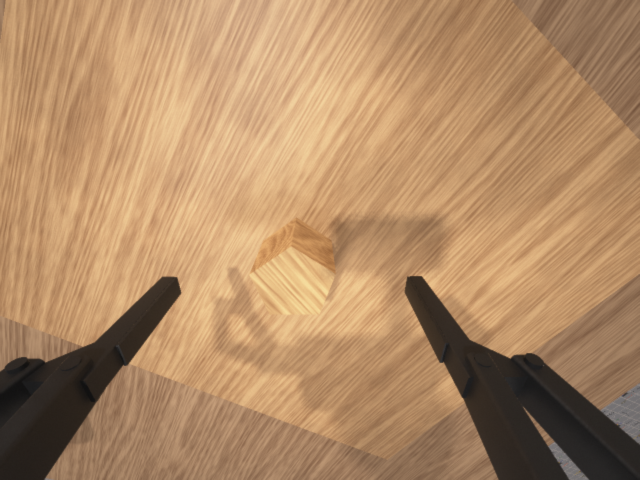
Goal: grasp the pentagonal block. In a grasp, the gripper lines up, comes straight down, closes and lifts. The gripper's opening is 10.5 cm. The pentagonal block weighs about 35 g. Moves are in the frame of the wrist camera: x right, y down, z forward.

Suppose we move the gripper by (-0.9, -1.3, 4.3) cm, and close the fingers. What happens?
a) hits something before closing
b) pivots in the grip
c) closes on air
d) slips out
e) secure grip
e

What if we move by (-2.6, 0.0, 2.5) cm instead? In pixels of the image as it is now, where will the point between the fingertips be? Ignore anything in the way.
(251, 277)

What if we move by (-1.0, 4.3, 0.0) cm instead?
(271, 376)

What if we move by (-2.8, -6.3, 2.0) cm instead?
(244, 161)
